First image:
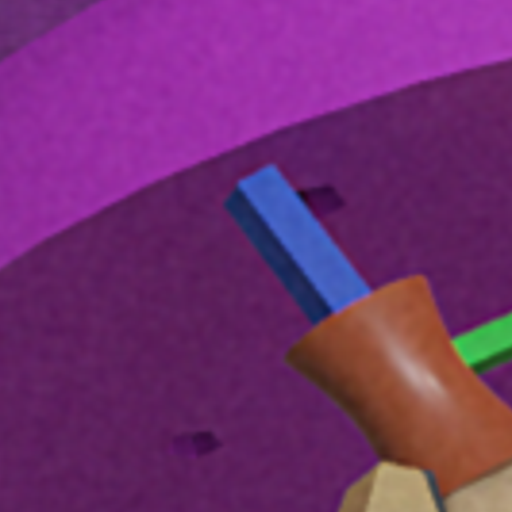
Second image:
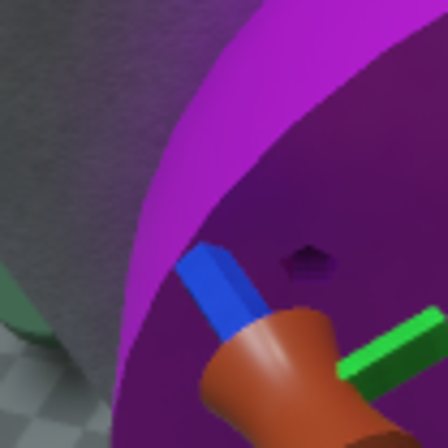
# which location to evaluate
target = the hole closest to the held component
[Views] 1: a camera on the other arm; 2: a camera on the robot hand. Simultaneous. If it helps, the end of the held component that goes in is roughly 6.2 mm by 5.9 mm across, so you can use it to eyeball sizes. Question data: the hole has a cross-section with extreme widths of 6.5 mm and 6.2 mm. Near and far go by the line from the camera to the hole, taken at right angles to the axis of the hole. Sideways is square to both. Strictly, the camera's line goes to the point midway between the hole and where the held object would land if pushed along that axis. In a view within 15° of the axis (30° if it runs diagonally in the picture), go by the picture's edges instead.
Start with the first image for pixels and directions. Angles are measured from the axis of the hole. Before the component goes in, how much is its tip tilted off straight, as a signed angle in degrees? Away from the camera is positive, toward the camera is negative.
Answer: -19.7°
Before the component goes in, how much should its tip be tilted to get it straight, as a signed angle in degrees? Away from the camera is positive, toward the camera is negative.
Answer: +19.7°
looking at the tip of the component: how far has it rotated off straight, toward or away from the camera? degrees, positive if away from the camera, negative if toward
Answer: -19.7°
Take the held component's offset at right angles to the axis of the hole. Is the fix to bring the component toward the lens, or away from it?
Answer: Away from the lens, 11.4 mm.
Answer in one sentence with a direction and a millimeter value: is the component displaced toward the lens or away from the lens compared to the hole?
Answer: It is displaced 11.4 mm toward the lens.
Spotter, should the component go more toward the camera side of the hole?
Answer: No
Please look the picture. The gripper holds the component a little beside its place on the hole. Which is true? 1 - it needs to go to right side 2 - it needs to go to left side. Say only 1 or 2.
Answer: 1
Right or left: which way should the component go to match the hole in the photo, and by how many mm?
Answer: Right, 4.9 mm
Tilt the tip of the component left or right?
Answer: Right
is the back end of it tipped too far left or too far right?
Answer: right
